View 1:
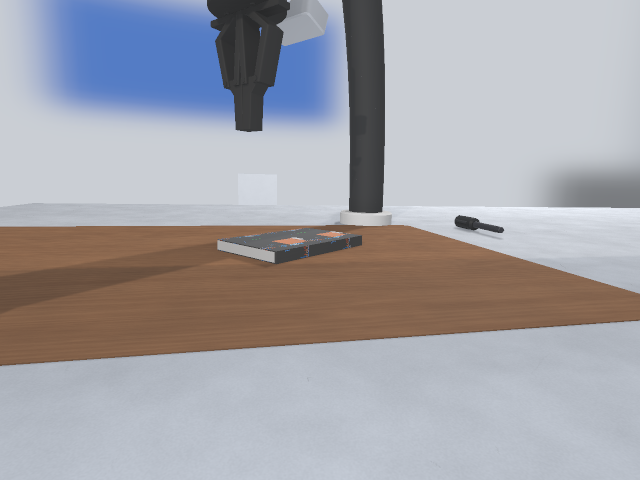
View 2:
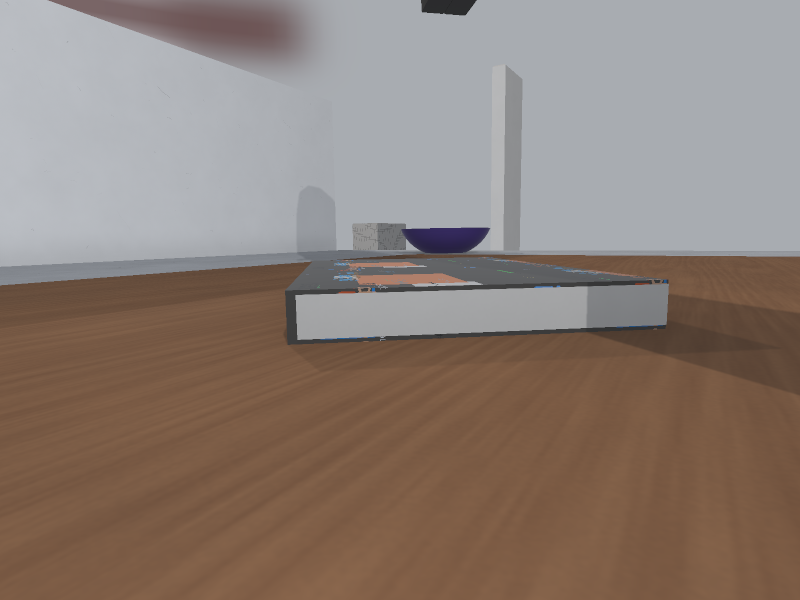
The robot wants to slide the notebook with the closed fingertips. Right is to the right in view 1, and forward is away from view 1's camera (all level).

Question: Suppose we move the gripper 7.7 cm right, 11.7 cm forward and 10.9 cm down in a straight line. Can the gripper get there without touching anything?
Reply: Yes
